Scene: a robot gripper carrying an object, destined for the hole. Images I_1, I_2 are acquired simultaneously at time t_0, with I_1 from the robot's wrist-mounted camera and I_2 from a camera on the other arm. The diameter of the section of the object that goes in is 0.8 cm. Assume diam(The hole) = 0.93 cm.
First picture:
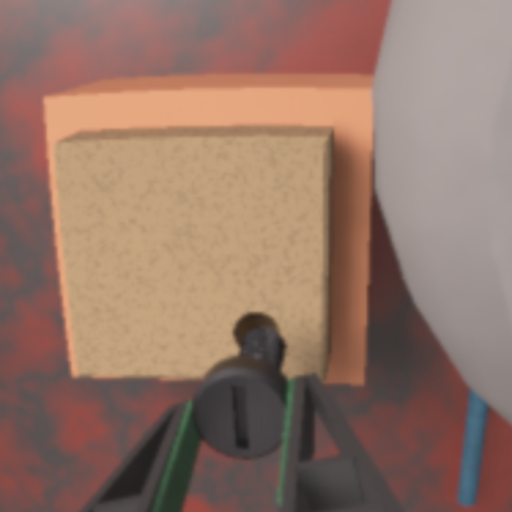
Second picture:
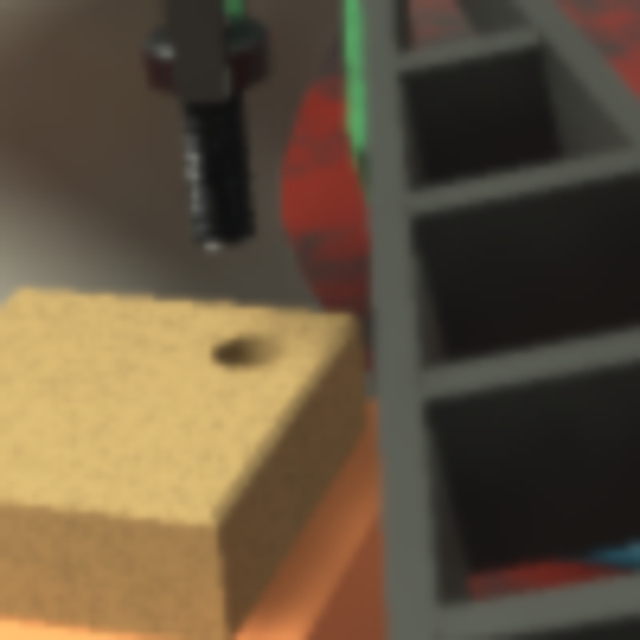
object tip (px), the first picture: (264, 347)
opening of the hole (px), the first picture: (256, 334)
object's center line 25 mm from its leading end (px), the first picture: (242, 412)
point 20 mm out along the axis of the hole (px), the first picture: (241, 378)
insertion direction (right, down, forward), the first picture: [0.04, -0.50, 0.86]
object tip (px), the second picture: (224, 236)
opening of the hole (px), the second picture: (248, 352)
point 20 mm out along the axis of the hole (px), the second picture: (236, 200)
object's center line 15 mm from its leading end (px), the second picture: (214, 121)
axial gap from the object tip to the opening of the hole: 14 mm
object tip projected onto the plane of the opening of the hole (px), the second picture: (233, 338)
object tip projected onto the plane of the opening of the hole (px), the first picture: (273, 318)
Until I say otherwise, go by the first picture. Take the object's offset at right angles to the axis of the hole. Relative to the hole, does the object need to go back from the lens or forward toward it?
Back from the lens, 4 mm.
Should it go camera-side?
No.
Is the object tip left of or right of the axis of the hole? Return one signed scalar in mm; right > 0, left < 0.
2
